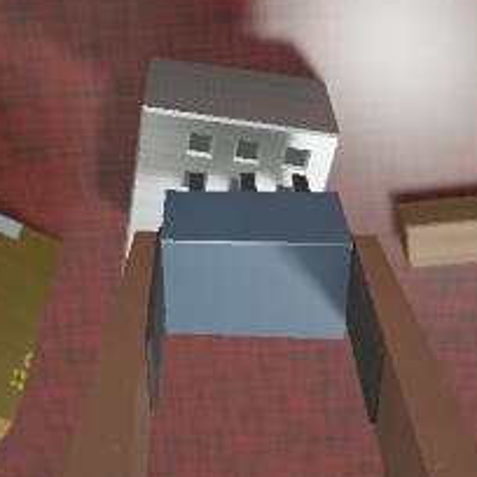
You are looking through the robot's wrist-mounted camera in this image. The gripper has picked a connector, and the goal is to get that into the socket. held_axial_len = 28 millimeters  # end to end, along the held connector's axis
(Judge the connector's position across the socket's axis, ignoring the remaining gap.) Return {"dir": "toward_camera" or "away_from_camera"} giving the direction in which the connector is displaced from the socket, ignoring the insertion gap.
{"dir": "away_from_camera"}

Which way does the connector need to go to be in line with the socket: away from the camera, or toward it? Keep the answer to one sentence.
It needs to go toward the camera.

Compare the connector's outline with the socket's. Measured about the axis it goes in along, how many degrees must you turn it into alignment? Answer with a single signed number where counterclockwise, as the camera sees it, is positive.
-10 degrees
